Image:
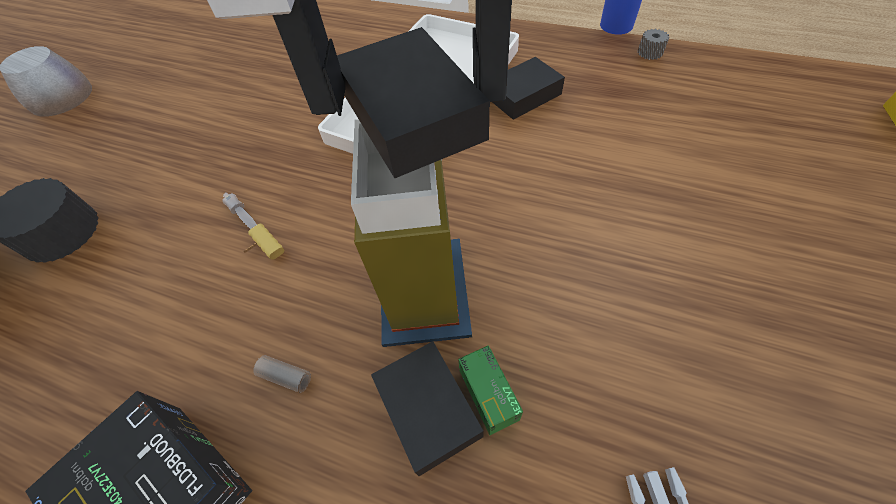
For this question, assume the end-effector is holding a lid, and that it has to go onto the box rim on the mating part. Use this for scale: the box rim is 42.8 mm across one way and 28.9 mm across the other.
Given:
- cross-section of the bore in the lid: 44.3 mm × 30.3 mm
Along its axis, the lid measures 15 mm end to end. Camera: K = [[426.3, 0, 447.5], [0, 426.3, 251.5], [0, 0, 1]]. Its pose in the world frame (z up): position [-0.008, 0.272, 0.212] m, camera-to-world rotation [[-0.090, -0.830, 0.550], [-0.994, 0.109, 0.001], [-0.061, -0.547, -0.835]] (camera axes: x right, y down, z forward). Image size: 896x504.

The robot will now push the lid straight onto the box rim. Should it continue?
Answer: No. Roll the lid 22° clockwise, as seen from its tail end. Shift the lid 9.3 mm left and 3.9 mm towards the camera. Then guide it straight on.

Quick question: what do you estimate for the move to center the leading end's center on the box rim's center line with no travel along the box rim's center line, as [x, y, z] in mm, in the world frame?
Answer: [-4.7, 8.8, 0.0]

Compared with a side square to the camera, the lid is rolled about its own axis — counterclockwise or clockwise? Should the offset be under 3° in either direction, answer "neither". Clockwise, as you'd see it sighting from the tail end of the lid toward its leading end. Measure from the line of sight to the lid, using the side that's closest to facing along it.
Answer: counterclockwise

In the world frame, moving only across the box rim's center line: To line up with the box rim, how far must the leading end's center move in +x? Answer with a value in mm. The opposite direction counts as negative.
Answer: -4.7

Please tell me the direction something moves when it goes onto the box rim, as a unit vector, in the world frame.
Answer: [0.00, 0.00, -1.00]

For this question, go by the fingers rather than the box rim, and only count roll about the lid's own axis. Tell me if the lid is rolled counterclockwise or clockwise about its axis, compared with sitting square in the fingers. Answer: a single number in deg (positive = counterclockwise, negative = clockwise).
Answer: +25
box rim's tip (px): x=392, y=154
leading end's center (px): x=412, y=117
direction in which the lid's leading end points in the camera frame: [0.06, 0.55, 0.83]
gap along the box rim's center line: 11.6 mm
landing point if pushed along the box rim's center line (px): x=416, y=142
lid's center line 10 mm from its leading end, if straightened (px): x=408, y=91
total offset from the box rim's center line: 10.0 mm
